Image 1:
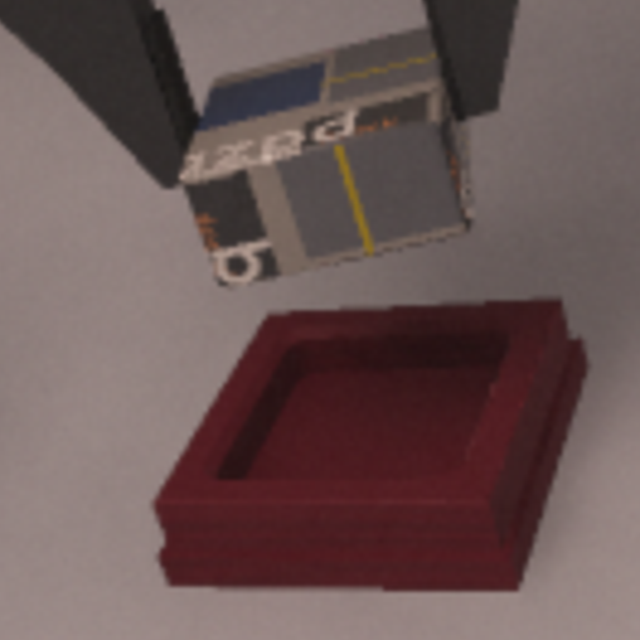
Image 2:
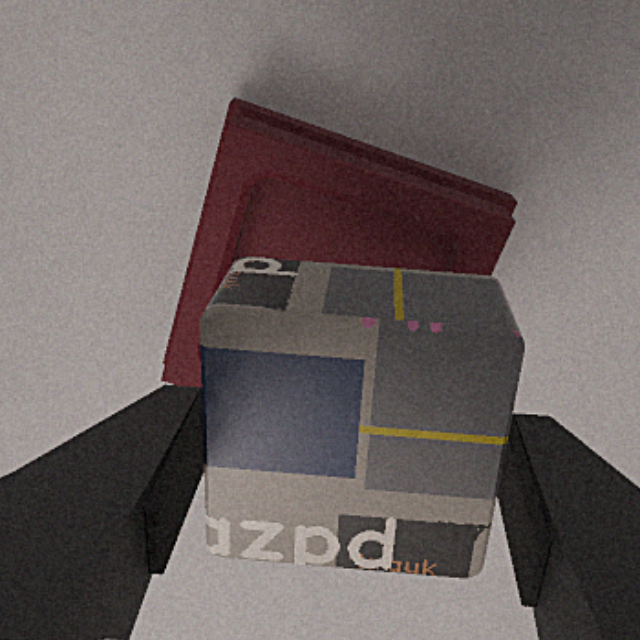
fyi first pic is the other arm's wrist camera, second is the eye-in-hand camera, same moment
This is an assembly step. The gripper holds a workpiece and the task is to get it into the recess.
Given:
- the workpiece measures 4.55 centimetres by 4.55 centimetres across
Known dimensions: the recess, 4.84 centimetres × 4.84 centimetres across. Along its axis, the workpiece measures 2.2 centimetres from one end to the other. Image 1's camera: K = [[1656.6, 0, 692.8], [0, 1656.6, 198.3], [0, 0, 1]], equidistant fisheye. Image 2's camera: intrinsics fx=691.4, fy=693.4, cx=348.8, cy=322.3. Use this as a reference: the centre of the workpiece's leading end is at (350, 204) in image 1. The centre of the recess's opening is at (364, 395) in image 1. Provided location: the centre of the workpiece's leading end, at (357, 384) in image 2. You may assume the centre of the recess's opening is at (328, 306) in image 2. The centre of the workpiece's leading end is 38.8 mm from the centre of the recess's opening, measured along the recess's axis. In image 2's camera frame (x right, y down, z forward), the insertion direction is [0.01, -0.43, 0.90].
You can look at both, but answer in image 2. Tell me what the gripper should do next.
Tilt the workpiece's rear end 2.2° to the right, pivoting on its leading end. Turn it 15.2° clockwise, as seen from its rear end. Shift the workpiece 6.8 mm to the left and 2.5 mm further from the camera. Then slide it straight in.
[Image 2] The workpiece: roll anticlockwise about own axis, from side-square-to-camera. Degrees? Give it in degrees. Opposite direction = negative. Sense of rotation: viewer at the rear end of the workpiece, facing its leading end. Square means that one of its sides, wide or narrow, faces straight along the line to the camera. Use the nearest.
0.0
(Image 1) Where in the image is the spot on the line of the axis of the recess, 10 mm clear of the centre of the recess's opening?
(351, 352)
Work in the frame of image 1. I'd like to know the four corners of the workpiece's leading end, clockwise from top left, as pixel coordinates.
(247, 180), (466, 128), (470, 233), (221, 290)
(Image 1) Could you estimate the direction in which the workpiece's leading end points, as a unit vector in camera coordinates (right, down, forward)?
[0.18, 0.87, 0.45]
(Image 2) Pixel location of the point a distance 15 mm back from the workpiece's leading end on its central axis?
(354, 430)
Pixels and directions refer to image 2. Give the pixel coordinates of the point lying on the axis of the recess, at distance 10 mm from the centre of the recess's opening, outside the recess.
(326, 325)
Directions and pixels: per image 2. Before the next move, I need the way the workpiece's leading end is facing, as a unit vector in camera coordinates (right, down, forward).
[0.05, -0.42, 0.91]
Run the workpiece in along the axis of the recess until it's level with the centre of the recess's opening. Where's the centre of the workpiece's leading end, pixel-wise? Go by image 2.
(358, 298)
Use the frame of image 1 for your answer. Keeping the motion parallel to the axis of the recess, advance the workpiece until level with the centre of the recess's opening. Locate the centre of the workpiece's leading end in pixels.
(398, 382)
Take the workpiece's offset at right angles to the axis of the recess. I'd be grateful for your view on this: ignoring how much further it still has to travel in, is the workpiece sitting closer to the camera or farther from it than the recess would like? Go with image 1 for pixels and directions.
farther
